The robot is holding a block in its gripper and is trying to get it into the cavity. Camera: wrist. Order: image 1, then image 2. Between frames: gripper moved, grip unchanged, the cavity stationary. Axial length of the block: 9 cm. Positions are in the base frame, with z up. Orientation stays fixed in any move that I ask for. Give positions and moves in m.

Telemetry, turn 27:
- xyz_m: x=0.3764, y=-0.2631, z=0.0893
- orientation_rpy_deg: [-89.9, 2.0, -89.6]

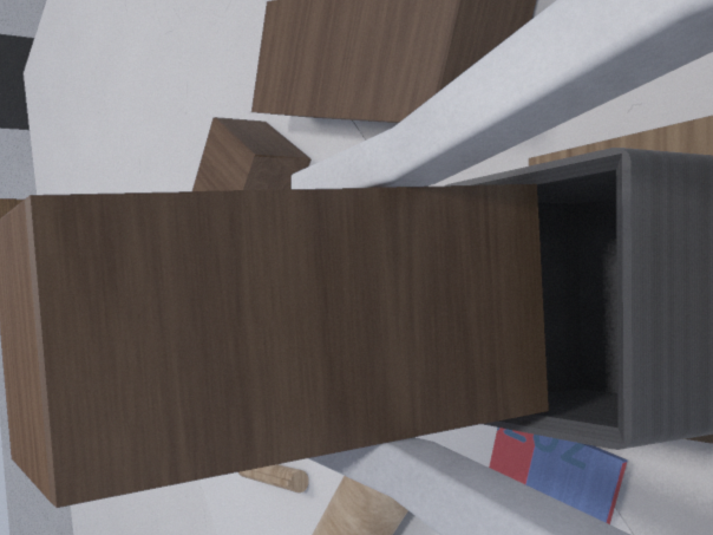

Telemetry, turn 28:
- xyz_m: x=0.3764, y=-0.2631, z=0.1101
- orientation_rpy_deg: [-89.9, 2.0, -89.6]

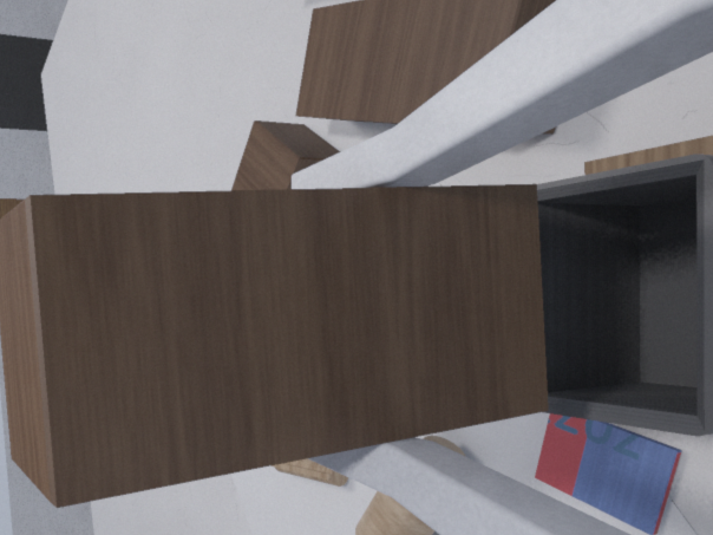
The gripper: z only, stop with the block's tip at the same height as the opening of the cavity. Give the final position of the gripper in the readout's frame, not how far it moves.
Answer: x=0.3764, y=-0.2631, z=0.0882

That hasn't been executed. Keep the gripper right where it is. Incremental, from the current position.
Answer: x=0.0000, y=0.0000, z=0.0000

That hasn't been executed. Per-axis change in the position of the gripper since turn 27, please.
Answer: x=0.0000, y=0.0000, z=0.0208
